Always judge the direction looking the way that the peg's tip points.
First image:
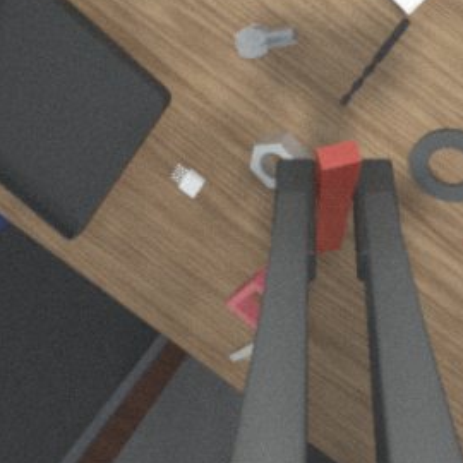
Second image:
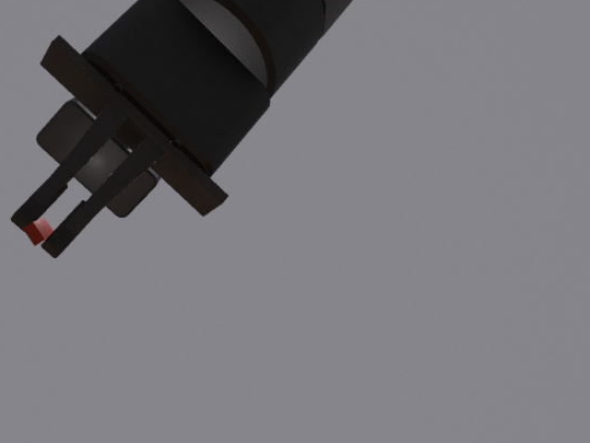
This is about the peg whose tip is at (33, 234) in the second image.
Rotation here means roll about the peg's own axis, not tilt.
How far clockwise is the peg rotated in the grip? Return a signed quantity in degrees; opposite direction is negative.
-14
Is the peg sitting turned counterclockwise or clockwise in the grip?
Counterclockwise
